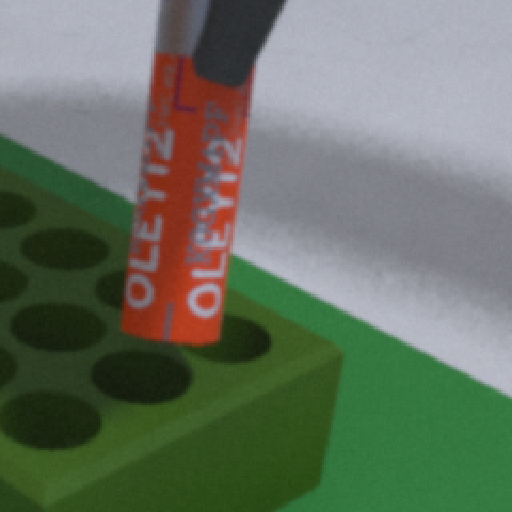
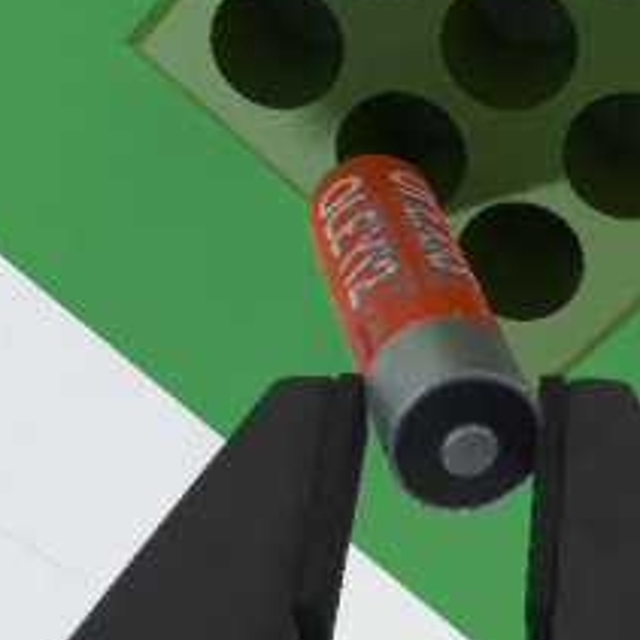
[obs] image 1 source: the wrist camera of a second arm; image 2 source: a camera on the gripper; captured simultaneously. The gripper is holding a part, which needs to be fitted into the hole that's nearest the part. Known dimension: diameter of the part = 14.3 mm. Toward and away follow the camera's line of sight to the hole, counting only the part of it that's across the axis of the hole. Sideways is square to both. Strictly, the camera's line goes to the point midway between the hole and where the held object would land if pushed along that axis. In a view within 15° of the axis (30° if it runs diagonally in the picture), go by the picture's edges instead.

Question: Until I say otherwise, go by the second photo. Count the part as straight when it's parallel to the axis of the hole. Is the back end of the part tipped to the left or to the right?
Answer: right
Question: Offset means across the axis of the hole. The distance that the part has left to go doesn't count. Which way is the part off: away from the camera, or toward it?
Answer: away
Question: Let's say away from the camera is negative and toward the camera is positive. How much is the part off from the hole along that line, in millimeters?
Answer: -4 mm
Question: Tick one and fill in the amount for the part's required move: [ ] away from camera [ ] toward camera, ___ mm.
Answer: Toward camera, 4 mm
